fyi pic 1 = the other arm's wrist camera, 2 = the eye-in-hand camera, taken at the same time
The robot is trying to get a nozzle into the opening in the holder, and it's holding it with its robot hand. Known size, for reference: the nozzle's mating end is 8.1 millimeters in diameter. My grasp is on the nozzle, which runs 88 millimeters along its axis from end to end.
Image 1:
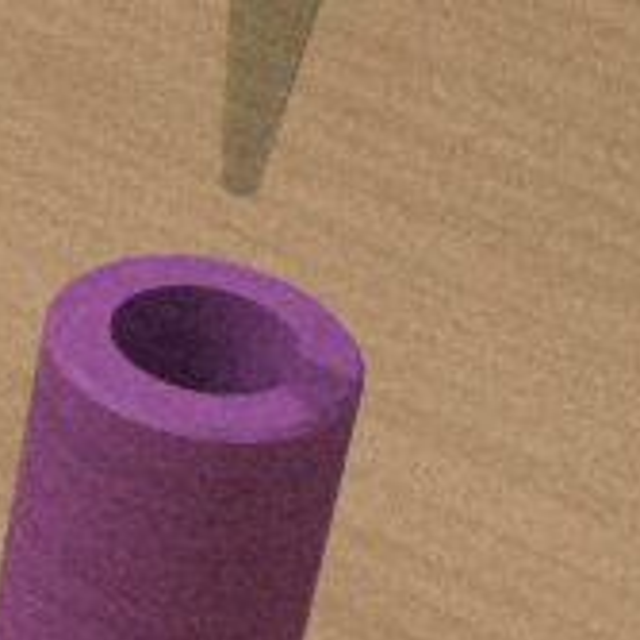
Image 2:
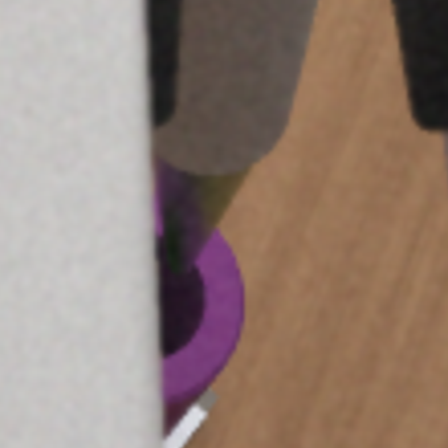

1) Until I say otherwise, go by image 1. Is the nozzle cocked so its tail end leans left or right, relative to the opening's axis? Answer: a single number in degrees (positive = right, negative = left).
-1

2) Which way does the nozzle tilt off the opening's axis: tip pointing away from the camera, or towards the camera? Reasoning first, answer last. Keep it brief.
If it were straight, the nozzle would be seen about 60° from end-on
It's seen about 51° from end-on
Its tail end leans 60 - 51 = 9° towards the camera, so its tip points away from the camera
So: Away

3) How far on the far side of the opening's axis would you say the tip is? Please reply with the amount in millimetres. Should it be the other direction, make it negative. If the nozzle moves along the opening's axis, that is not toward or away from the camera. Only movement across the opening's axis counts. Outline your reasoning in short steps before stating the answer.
Image 1: tip at (239, 184), opening at (206, 339)
Image 2: tip at (181, 263), opening at (144, 295)
Let g be the gap along the axis, d the offset away from image 1's camera, and s the offset to the right in image 1
s ≈ 0.0 mm
In image 1 it looks 6.6 mm out along the axis: 0.85 g + 0.53 d = 6.6
In image 2 it looks 0.7 mm across the axis (right is positive): 0.78 d + 0.63 s = 0.7
Solving: g = 7.2 mm, d = 0.9 mm
So: 0.9

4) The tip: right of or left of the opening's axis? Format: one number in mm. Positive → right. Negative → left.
0.0

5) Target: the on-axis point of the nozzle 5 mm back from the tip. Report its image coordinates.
(257, 89)

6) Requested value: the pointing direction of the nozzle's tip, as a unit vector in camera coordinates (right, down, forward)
[-0.11, 0.63, 0.77]

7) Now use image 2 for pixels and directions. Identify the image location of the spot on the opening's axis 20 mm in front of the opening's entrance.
(210, 200)

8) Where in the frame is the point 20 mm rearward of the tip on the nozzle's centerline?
(199, 159)

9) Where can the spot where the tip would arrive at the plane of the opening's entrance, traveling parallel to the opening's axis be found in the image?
(158, 295)

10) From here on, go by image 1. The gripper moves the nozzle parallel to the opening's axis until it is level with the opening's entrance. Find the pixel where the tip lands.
(209, 328)
